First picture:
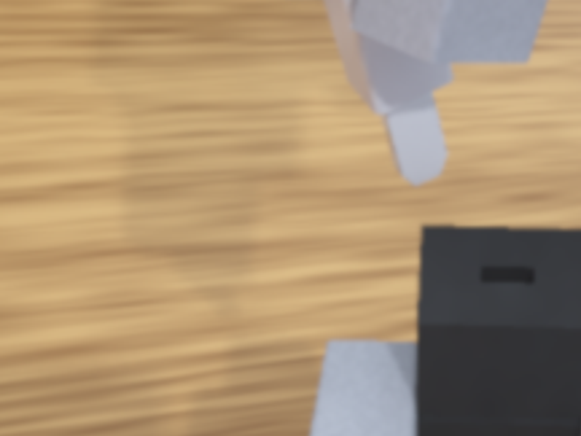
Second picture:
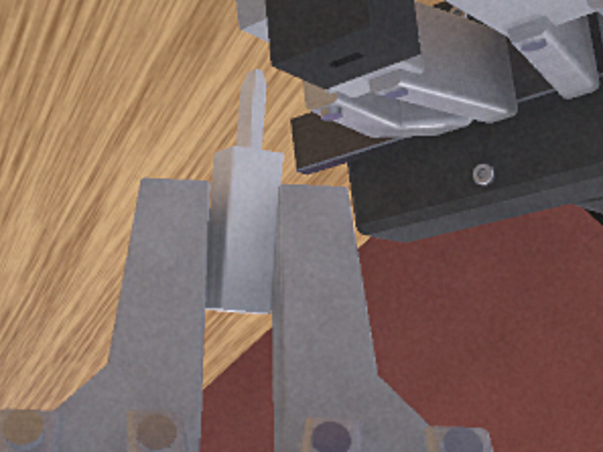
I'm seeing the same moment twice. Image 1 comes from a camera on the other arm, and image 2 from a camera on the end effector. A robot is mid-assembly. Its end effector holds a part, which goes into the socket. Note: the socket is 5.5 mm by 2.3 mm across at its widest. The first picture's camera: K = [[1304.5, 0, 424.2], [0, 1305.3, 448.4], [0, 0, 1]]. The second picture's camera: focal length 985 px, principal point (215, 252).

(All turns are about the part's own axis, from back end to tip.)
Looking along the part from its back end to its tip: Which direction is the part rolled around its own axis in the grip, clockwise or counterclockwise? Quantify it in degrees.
20 degrees clockwise
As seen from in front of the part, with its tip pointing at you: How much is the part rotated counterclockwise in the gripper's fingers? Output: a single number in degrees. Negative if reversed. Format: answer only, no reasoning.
20
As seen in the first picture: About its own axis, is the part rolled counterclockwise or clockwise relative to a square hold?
Clockwise
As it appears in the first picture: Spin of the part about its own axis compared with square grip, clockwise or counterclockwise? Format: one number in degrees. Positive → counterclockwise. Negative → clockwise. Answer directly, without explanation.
-20
